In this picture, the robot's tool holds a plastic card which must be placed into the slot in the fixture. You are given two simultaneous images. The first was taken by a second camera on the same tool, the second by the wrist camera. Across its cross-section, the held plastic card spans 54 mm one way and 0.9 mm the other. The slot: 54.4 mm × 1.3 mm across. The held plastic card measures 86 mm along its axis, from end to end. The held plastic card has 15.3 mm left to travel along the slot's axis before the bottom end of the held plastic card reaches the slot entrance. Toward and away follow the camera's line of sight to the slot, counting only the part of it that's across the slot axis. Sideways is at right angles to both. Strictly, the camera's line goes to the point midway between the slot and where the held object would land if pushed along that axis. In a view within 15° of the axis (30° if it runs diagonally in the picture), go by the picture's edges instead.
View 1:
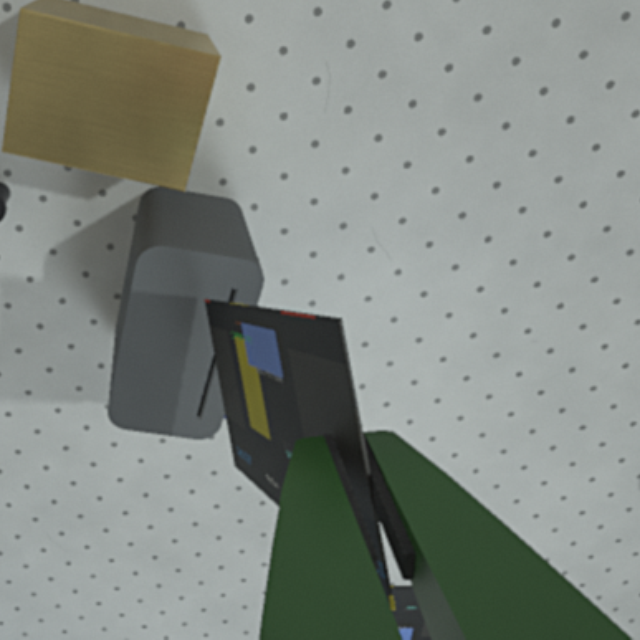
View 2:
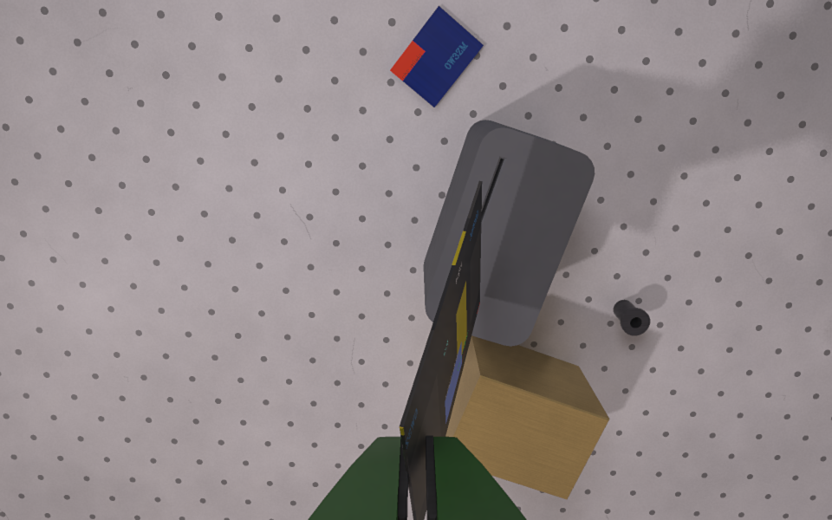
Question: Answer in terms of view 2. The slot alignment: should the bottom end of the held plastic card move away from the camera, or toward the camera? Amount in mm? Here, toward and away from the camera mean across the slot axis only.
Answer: Toward, 1.4 mm

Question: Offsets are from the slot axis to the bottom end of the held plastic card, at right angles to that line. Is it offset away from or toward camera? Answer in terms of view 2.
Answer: Away

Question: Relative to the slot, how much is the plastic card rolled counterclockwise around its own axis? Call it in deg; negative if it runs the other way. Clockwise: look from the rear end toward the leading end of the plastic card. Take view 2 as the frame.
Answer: 18

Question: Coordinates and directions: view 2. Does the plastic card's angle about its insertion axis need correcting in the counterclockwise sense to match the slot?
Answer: No.

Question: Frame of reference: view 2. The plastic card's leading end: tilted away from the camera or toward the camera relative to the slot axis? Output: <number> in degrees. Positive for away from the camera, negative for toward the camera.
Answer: -19

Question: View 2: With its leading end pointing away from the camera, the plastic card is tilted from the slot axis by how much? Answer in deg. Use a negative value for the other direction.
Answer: -19

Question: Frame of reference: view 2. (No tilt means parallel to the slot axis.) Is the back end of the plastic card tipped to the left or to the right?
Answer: left

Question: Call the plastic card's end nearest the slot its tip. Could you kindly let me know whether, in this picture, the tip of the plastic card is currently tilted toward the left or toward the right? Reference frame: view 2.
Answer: The tip is tilted toward the right.
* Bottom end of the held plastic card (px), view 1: (220, 382)
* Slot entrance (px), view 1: (215, 357)
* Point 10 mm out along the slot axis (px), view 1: (217, 376)
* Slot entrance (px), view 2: (476, 231)
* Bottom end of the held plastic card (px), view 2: (479, 247)
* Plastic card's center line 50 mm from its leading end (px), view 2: (445, 366)
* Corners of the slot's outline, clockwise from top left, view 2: (500, 161), (503, 162), (454, 297), (451, 296)
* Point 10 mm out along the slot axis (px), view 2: (479, 238)
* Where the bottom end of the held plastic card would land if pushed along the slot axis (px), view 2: (475, 236)
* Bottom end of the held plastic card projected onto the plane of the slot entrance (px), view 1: (215, 353)
